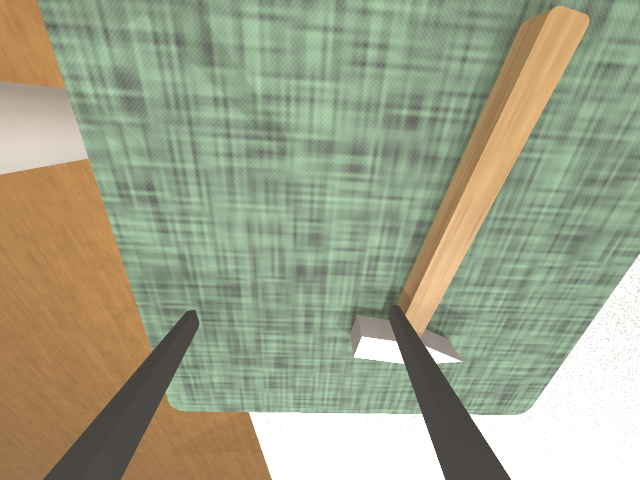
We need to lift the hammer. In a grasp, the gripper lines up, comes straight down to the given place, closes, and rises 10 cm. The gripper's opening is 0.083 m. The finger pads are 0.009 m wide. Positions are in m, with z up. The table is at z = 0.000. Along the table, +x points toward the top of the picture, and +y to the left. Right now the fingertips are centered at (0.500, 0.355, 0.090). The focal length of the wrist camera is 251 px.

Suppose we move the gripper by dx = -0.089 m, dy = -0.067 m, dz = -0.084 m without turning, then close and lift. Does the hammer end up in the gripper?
Yes

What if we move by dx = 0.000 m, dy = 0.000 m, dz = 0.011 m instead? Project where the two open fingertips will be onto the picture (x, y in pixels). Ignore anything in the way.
(185, 337) and (397, 331)

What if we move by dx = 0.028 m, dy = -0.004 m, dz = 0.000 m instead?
(192, 260) and (409, 255)
